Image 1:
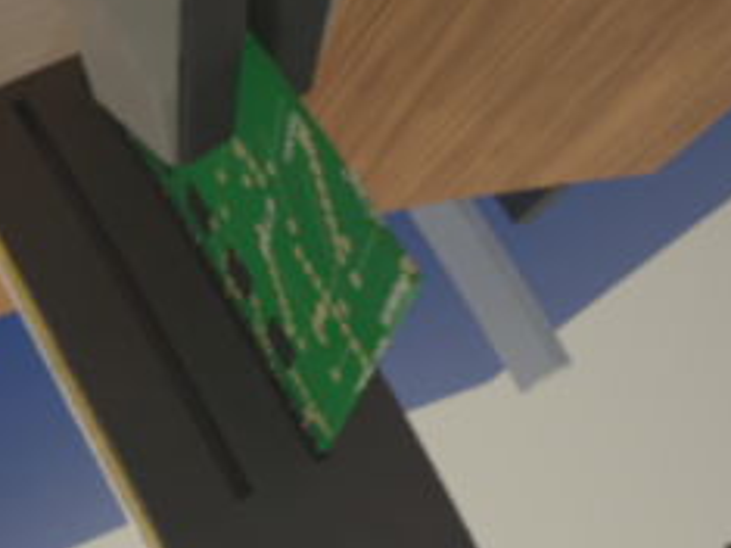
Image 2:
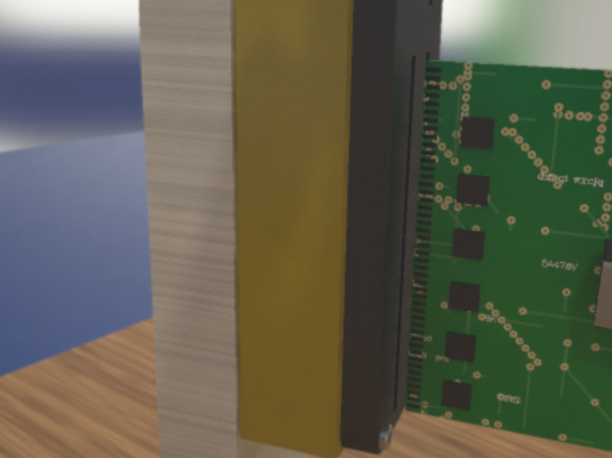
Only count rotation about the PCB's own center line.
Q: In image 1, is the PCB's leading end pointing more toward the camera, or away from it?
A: Away
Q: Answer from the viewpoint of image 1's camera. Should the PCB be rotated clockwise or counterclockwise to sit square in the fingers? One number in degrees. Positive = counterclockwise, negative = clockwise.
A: 12
